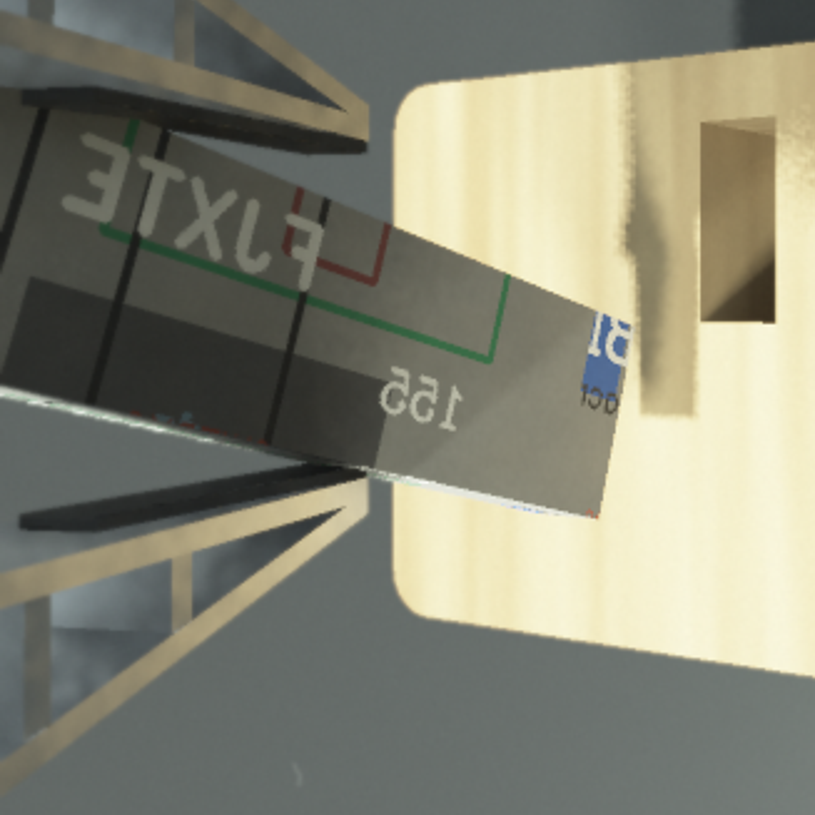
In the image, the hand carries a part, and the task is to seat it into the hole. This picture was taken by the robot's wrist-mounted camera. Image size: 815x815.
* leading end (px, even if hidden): (592, 421)
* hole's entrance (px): (737, 220)
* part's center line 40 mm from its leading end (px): (177, 290)
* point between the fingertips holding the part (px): (337, 309)
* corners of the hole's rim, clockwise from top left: (700, 121), (776, 115), (776, 323), (700, 323)
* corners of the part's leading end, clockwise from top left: (585, 334), (632, 334), (599, 513), (551, 508)
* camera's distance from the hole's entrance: 12.9 cm
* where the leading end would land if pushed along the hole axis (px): (675, 412)
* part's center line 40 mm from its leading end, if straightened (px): (151, 466)
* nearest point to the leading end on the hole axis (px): (657, 213)

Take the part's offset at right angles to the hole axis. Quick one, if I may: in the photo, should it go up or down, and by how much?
Up, 18 mm

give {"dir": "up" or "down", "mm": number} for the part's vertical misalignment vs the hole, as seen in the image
{"dir": "down", "mm": 18}

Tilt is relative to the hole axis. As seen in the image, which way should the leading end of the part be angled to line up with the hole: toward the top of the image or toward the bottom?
top

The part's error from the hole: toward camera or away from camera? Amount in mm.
Away from camera, 7 mm.
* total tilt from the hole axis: 16°
